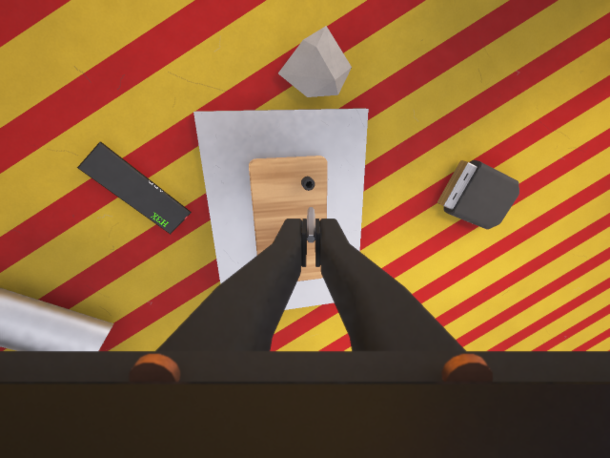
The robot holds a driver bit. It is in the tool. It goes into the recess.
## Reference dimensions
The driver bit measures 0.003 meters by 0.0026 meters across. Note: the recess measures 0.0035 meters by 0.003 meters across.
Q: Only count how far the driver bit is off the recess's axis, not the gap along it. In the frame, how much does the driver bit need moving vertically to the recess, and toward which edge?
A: 5.6 mm, toward the top edge
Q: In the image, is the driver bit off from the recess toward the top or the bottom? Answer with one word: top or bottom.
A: bottom
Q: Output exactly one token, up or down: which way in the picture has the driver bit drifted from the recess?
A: down
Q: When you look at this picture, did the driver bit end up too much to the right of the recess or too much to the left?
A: left
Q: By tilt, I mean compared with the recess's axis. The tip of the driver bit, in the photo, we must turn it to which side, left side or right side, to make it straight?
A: left
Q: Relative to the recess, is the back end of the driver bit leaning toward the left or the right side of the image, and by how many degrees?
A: Toward the left side, 12.2 degrees
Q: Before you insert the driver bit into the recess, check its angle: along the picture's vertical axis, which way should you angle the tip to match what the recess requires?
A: Up
